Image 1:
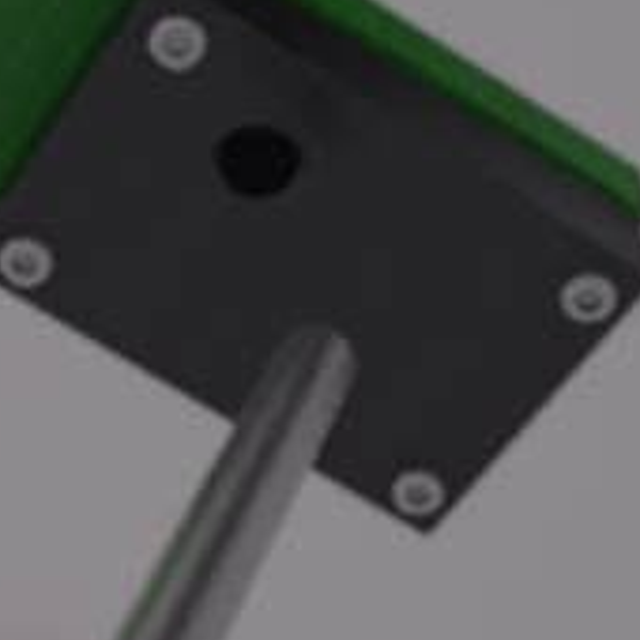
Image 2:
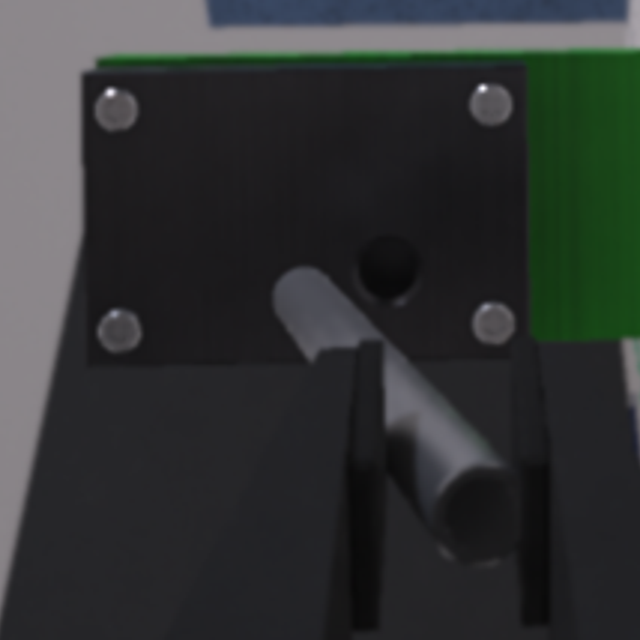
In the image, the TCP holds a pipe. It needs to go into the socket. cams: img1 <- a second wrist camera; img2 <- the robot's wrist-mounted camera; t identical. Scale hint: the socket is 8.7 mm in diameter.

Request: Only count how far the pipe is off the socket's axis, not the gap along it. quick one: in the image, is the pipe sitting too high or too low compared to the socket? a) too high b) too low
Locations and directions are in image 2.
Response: a

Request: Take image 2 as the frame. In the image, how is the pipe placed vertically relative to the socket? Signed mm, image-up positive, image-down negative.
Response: +2.1 mm

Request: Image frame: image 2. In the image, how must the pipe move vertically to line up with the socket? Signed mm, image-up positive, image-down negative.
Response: -2.1 mm

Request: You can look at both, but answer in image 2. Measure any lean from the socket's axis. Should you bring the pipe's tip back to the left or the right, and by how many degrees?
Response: The right, 13.2°

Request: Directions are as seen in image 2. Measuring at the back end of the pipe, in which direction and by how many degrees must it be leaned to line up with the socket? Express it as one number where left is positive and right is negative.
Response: +13.2°

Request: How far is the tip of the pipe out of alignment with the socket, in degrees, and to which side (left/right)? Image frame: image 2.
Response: 13.2 degrees, left

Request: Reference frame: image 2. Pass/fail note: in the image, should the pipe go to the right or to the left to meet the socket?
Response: To the right

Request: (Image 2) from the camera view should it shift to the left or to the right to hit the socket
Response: to the right

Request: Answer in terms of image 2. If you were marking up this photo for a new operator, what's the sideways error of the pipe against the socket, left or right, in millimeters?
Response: Left, 9.8 mm
